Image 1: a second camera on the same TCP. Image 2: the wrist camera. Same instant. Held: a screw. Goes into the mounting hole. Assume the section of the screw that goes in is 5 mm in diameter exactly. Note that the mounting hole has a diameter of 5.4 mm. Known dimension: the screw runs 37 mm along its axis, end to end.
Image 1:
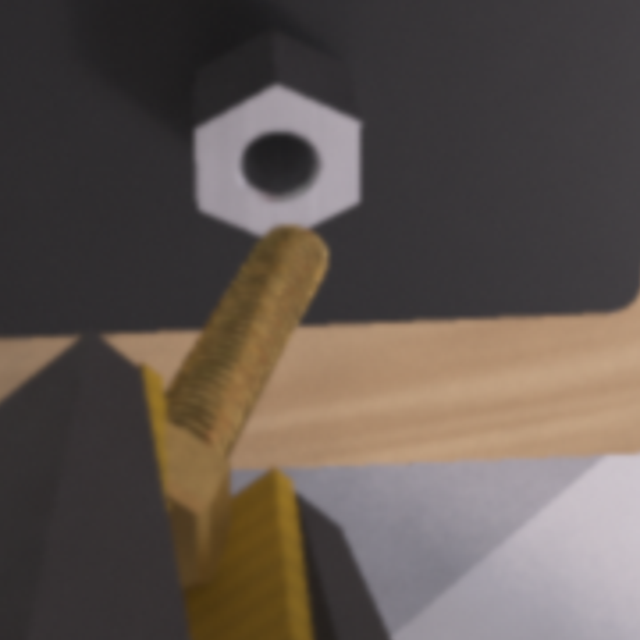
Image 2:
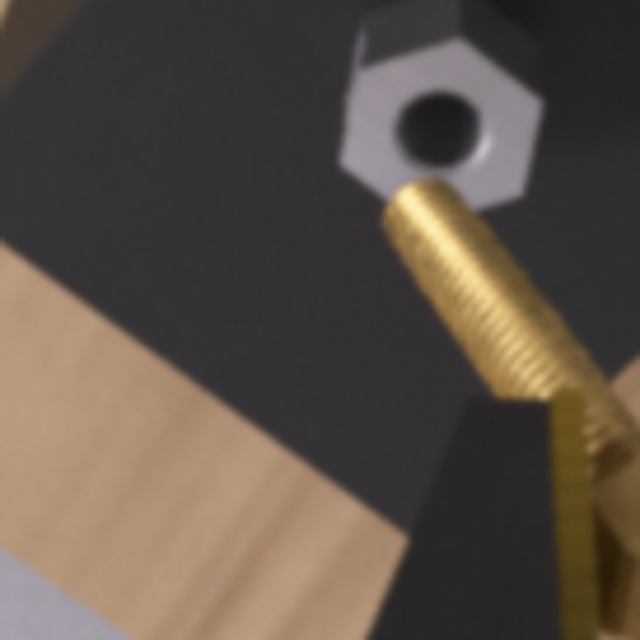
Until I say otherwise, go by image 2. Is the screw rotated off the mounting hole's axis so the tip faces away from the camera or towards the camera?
away
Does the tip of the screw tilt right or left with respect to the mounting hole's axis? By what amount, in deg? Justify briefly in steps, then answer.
Tip at [423, 213]
20 mm back along its center line: [553, 391]
If it were straight, that would be at [414, 424]
The difference has a component of 137.4 px right
At about 19.79 px/mm, that's 137.4 / 19.79 = 6.9 mm
Its tail end leans asin(6.9 / 20) = 20° that way, so its tip points left
So: left, 20°
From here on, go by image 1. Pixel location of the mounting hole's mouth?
[277, 166]
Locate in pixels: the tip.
[292, 255]
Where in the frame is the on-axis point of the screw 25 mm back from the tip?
[194, 427]
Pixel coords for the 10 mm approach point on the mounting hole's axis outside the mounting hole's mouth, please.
[285, 249]
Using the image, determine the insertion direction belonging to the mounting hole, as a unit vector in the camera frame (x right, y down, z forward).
[0.00, -0.63, 0.78]
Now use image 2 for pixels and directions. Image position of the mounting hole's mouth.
[441, 133]
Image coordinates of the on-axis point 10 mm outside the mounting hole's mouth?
[438, 219]
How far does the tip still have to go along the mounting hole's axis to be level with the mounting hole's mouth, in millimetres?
9.7 mm
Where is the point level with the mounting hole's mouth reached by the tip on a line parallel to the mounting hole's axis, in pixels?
[427, 130]
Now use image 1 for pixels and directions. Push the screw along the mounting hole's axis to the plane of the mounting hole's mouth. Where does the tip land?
[283, 175]
